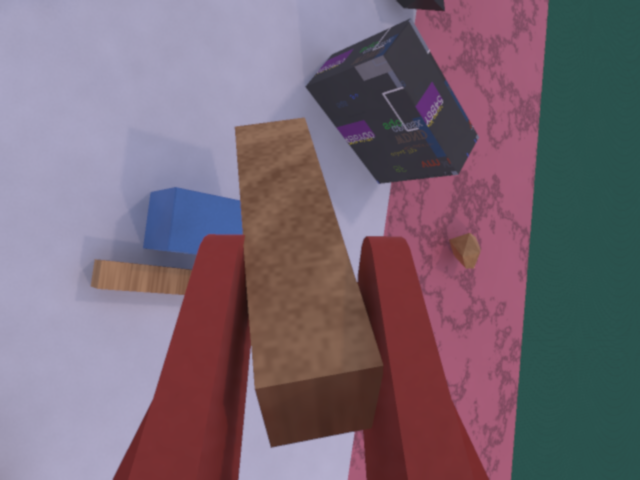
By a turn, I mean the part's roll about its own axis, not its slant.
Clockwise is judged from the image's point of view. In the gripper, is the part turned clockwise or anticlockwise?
Anticlockwise

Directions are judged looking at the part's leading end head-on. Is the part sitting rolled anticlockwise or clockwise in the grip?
Clockwise
